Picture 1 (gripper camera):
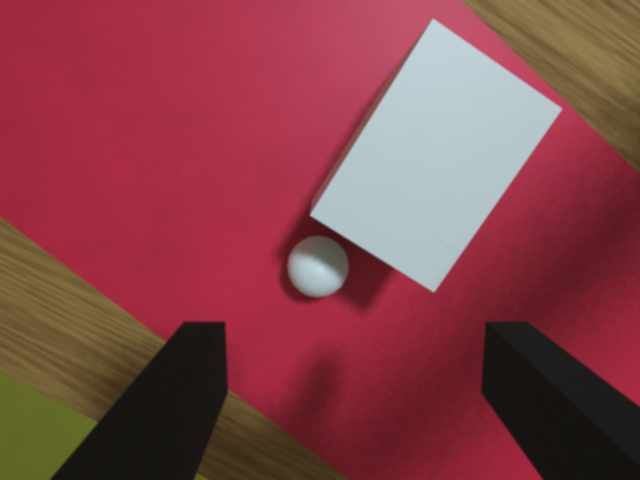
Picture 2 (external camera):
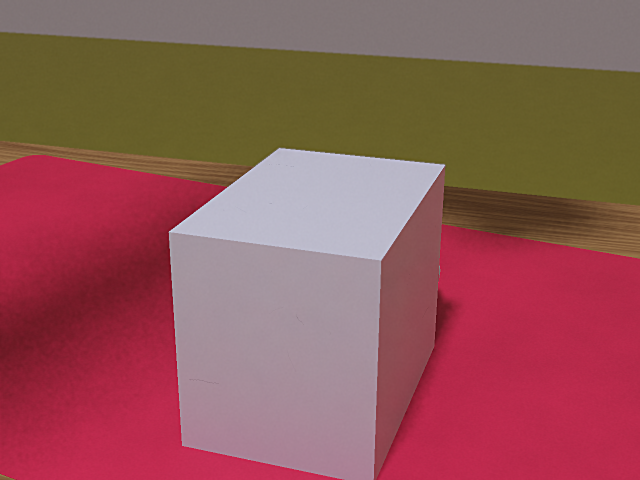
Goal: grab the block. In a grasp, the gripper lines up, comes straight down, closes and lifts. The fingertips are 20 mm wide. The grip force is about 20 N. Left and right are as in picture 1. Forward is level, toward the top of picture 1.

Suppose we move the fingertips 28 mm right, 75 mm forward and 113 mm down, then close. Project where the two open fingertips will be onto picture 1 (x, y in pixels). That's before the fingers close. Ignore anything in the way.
(325, 115) and (463, 115)

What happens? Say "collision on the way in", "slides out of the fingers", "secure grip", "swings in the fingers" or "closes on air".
collision on the way in

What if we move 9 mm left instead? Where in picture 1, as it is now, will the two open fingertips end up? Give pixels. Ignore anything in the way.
(196, 354) and (448, 354)
